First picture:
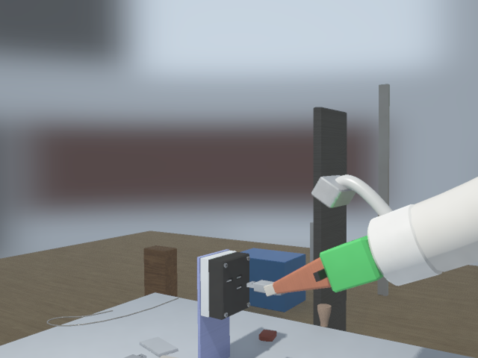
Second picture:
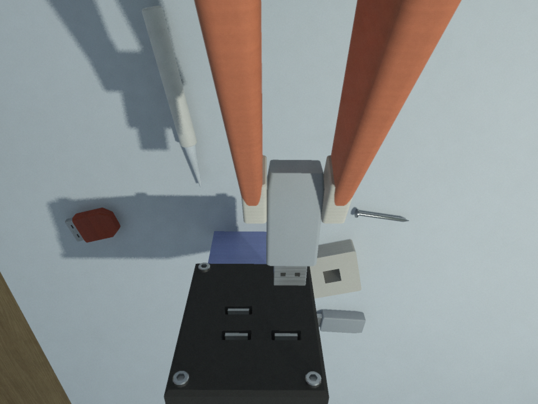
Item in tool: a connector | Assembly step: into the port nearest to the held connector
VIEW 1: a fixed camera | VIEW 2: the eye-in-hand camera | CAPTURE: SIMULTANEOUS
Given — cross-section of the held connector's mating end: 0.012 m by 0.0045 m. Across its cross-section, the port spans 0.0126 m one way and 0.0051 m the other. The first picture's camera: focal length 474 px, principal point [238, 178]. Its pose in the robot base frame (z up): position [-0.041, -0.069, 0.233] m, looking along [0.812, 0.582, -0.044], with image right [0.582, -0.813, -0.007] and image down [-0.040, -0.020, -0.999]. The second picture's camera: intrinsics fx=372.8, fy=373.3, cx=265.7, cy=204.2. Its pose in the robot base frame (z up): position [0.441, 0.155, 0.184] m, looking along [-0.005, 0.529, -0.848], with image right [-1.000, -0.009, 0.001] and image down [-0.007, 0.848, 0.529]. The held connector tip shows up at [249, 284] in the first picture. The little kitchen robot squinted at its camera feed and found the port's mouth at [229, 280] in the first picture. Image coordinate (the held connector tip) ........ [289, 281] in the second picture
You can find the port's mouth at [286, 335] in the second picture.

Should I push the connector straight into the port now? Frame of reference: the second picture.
Yes. It's lined up and straight, so push it straight in.
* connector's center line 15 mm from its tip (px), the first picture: [259, 285]
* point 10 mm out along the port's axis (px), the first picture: [236, 281]
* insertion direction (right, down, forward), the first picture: [-0.81, -0.02, 0.58]
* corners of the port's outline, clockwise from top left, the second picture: [271, 330], [300, 330], [301, 340], [271, 340]
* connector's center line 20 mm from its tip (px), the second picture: [291, 239]
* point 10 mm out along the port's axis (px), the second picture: [287, 318]
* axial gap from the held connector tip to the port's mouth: 30.4 mm
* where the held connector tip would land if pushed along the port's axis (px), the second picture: [286, 334]
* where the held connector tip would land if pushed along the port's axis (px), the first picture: [229, 280]
